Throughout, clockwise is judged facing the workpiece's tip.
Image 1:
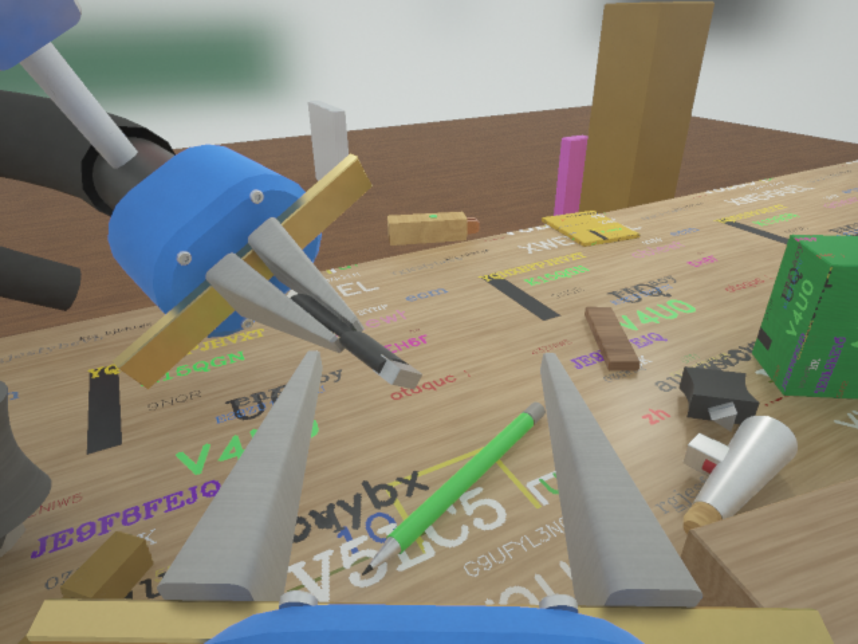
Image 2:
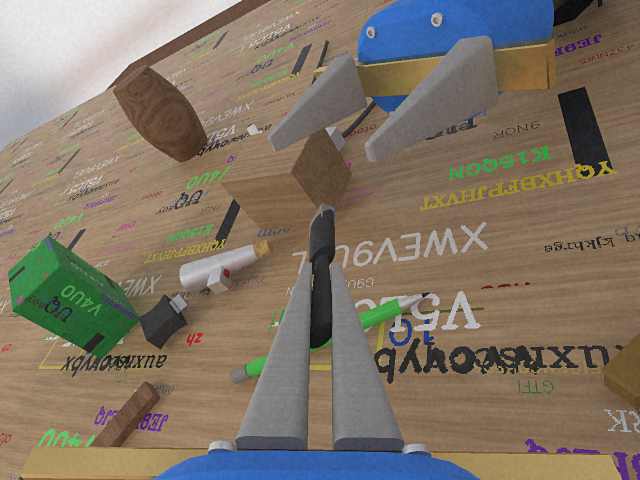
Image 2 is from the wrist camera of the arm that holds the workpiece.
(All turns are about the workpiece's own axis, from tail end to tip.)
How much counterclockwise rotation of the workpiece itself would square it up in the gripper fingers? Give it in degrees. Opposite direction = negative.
-25
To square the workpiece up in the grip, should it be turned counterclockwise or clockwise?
Clockwise
